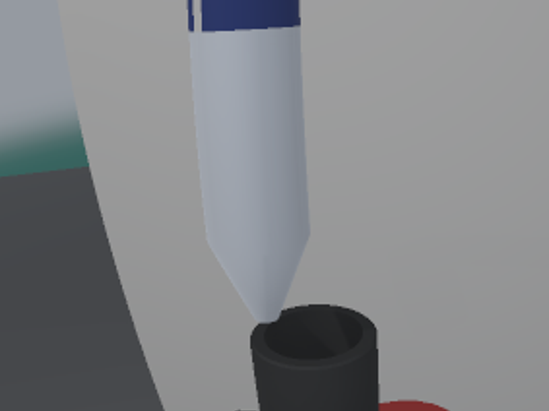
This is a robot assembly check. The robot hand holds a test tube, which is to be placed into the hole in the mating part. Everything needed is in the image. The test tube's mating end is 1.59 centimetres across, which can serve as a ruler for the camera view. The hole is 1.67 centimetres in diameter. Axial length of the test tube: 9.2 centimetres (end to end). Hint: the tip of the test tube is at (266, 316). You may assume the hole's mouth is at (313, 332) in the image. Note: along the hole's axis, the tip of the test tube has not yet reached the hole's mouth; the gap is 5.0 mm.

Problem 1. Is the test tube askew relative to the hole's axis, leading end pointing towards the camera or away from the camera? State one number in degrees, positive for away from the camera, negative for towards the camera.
0

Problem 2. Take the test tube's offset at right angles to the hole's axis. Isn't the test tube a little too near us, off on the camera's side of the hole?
Yes

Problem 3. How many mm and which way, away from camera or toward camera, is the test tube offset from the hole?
2.2 mm toward the camera.
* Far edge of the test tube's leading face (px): (266, 311)
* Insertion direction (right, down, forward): [0.03, 0.98, 0.20]
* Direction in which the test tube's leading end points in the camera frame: [0.03, 0.98, 0.20]
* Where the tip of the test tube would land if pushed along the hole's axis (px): (269, 343)
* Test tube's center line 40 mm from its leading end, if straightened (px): (246, 65)
